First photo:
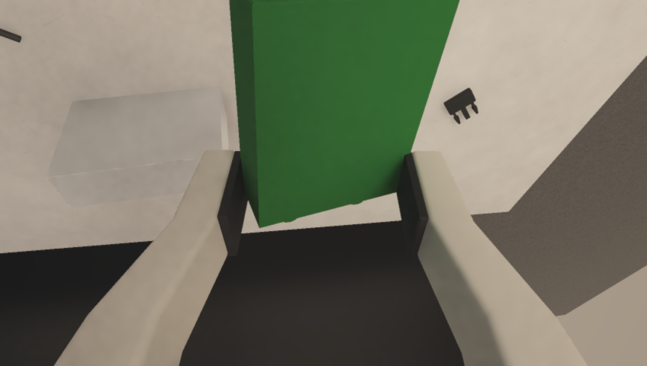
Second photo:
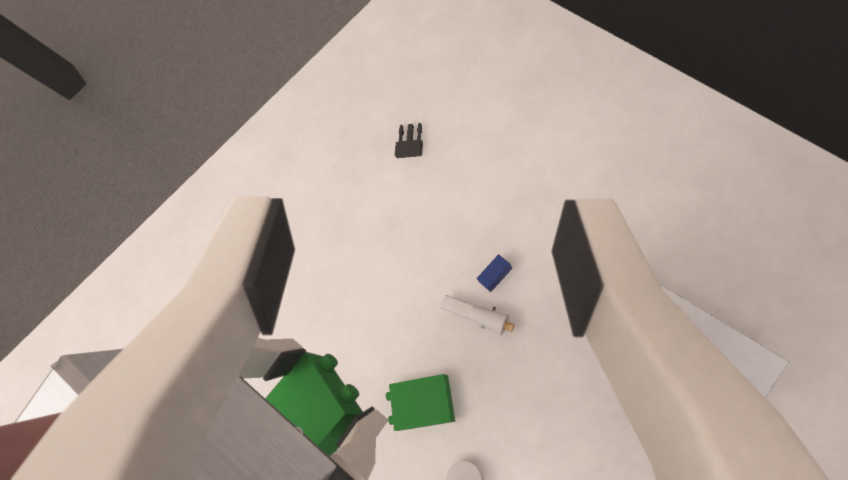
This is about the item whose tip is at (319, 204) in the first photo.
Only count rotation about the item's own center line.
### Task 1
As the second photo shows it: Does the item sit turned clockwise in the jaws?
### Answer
Yes

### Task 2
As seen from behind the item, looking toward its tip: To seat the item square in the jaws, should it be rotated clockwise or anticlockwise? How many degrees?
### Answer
Clockwise, 24°
